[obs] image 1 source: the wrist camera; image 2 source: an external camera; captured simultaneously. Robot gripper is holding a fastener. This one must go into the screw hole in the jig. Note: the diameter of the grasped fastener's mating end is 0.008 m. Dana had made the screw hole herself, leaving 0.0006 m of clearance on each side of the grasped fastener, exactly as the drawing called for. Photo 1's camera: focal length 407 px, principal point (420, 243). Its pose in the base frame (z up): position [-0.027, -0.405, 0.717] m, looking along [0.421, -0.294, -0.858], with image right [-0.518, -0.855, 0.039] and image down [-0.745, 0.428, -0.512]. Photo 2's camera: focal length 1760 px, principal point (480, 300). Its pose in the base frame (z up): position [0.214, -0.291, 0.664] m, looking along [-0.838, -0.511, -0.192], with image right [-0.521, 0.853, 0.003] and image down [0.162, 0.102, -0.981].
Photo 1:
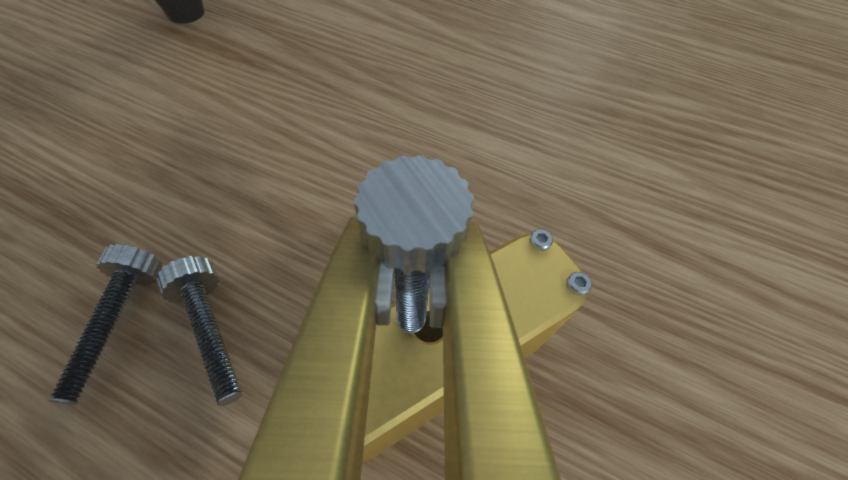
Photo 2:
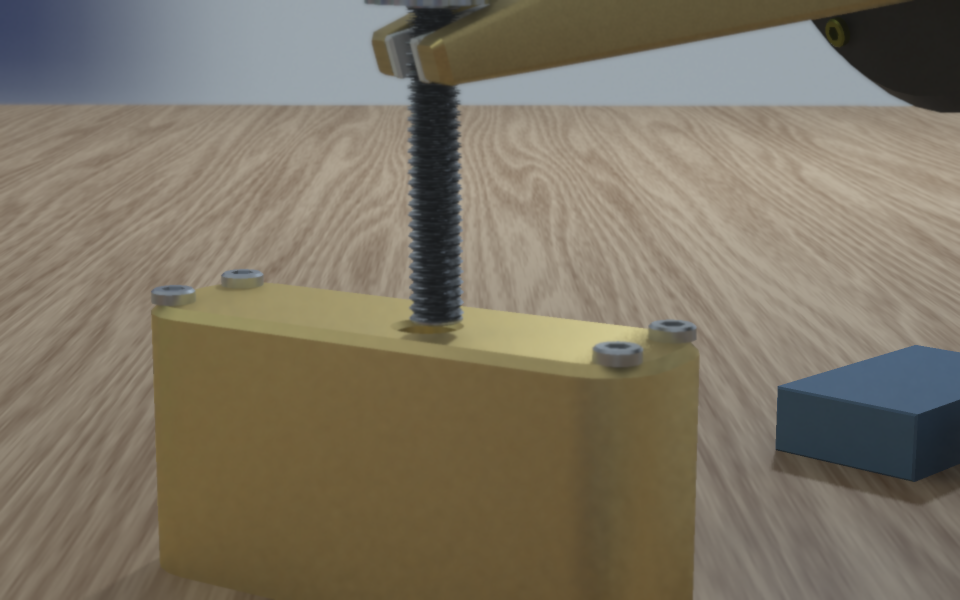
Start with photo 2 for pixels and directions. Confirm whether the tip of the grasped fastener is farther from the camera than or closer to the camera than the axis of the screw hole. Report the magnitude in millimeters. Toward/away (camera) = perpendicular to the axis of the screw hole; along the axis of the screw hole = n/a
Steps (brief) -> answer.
Photo 2: tip at (436, 321), screw hole at (427, 326)
Photo 1: tip at (411, 319), screw hole at (429, 325)
Let g be the gap along the axis, d the offset away from photo 2's camera, and s the offset to the right in photo 2
s ≈ 1.4 mm
In photo 2 it looks 0.7 mm out along the axis: 0.98 g + 0.21 d = 0.7
In photo 1 it looks -5.1 mm across the axis (right is positive): 0.96 d - 0.28 s = -5.1
Solving: g = 1.8 mm, d = -4.9 mm
Answer: 4.9 mm closer
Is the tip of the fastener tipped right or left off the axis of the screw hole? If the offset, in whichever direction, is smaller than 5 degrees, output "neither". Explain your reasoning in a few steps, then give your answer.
Tip at (436, 321)
30 mm back along its center line: (434, 113)
If it were straight, that would be at (436, 113)
The difference has a component of 1.9 px left
At about 7.08 px/mm, that's 1.9 / 7.08 = 0.3 mm
Its rear end leans asin(0.3 / 30) = 1° that way, so its tip points right
Answer: neither
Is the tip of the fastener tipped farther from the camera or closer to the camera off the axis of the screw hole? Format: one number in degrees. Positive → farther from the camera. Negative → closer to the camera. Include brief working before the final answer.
If it were straight, the fastener would be seen about 78° from end-on
It's seen about 77° from end-on
Its rear end leans 78 - 77 = 1° closer to the camera, so its tip points farther from the camera
Answer: 1
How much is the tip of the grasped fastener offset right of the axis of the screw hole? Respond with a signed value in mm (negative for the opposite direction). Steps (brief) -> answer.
Tip at (436, 321), screw hole at (427, 326)
Gap along the axis ≈ 1.8 mm
Pushed straight in, it lands at (436, 333)
Its miss has a component of 9.5 px right
Scale that way ≈ 6.84 px/mm
Offset = 9.5 / 6.84 = 1.4 mm
Answer: 1.4
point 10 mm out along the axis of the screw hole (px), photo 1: (431, 311)
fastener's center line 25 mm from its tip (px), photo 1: (412, 277)
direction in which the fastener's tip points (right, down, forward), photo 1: [-0.03, 0.52, 0.85]
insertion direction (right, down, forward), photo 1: [-0.04, 0.51, 0.86]
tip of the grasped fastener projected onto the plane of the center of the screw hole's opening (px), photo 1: (411, 321)
